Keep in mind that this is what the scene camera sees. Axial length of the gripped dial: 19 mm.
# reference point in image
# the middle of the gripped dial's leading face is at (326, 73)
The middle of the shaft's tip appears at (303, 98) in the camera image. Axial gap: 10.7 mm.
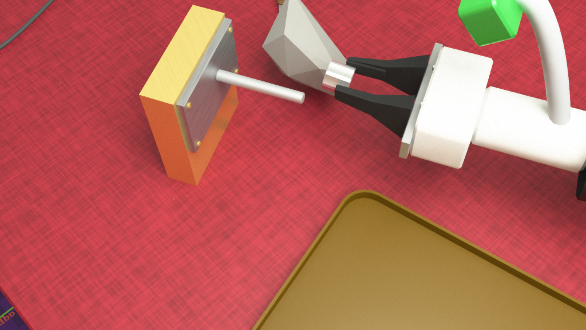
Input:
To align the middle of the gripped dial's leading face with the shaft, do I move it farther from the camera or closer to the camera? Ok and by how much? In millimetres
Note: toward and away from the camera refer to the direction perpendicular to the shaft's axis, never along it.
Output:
Unclear from this view: somewhere between 13.0 mm closer and 1.0 mm farther. A closer look or another angle would help.

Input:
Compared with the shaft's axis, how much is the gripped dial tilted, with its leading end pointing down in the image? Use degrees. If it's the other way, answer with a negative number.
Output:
-5

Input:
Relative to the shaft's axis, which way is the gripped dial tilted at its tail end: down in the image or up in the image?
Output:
down

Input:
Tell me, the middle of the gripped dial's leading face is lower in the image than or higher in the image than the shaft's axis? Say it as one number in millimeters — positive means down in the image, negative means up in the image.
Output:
-22.0

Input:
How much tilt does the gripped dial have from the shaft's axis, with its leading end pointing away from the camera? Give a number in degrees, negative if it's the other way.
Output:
-7

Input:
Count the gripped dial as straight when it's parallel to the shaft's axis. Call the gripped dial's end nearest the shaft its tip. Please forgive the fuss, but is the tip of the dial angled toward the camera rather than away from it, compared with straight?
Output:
Yes

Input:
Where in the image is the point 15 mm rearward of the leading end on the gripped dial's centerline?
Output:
(345, 80)

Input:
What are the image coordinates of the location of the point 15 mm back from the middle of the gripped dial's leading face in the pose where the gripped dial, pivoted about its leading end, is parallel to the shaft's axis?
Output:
(346, 78)

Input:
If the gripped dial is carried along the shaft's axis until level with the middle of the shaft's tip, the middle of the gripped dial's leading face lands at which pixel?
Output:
(312, 69)

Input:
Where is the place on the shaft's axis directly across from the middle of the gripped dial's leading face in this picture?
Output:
(317, 102)
